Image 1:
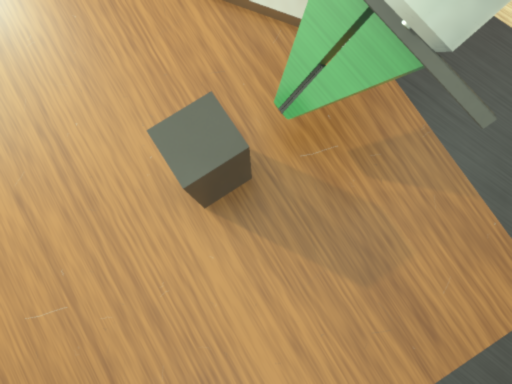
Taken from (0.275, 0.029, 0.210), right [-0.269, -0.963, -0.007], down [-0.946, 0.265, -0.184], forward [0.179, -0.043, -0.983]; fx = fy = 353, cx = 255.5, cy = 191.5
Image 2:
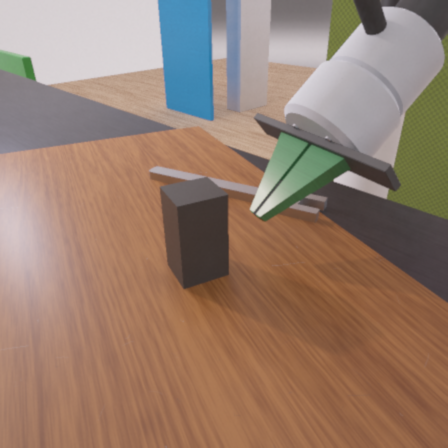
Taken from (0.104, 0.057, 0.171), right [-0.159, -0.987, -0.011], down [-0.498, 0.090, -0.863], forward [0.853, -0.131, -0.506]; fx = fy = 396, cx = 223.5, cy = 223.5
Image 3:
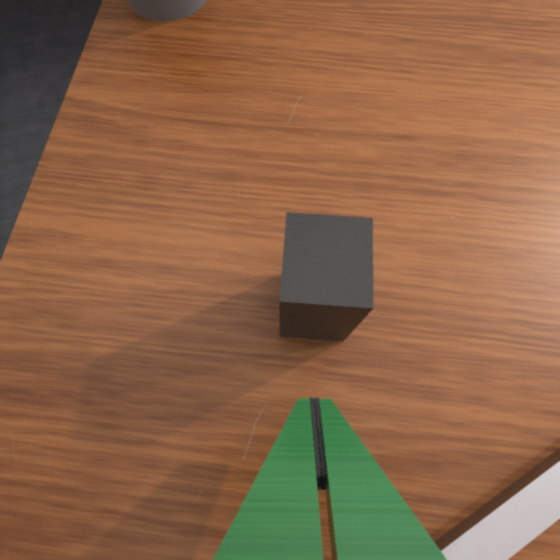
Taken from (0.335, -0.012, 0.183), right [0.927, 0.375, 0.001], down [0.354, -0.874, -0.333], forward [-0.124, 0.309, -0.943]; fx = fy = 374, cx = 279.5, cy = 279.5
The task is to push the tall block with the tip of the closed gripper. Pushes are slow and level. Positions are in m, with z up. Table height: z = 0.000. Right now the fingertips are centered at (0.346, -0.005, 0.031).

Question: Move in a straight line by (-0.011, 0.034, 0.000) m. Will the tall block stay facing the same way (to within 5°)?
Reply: Yes

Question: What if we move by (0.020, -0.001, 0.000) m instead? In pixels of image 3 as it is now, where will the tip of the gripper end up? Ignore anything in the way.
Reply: (361, 426)

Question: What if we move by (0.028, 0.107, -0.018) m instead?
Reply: (435, 220)

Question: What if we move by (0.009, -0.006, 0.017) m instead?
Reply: (336, 431)

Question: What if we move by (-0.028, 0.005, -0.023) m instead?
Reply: (255, 370)
